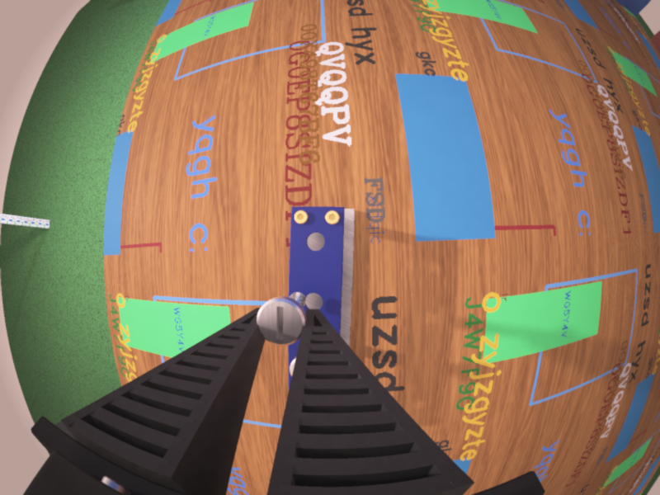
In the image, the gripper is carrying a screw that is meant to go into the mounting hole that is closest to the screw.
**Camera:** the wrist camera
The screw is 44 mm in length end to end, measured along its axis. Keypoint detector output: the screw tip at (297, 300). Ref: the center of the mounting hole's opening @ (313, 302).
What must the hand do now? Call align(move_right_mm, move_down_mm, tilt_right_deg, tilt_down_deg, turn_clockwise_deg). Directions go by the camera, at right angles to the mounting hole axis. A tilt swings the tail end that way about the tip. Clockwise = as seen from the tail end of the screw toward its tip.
align(6.4, 1.9, -7, 0, 0)
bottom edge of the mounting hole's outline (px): (313, 311)
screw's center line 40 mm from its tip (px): (282, 320)
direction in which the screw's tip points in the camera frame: [0.00, 0.04, 1.00]
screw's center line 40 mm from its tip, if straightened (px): (268, 319)
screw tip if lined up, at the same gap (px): (311, 304)
